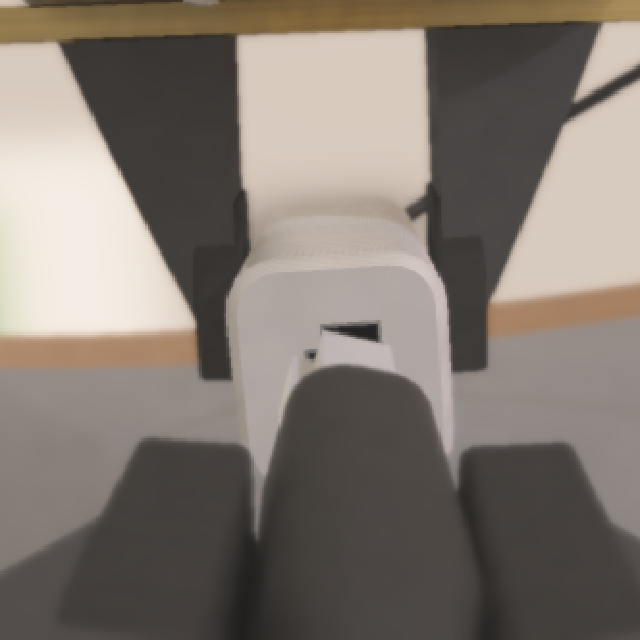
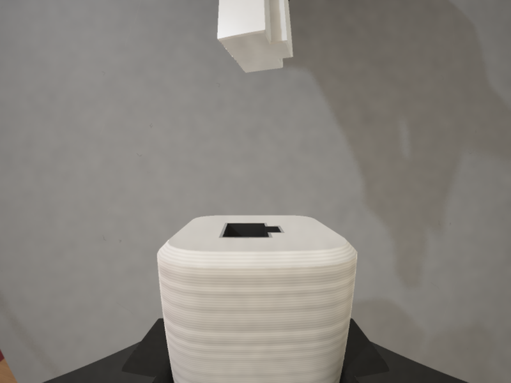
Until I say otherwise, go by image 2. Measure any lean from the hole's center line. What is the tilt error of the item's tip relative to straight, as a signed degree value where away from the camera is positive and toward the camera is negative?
-4.5°
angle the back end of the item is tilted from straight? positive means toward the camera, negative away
-4.5°
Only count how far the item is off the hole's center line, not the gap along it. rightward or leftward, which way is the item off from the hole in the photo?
rightward
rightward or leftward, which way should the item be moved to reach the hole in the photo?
leftward
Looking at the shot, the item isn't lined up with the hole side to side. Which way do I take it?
Left
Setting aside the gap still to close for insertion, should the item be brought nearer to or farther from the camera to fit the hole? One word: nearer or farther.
farther
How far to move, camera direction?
6.8 mm away from the camera.
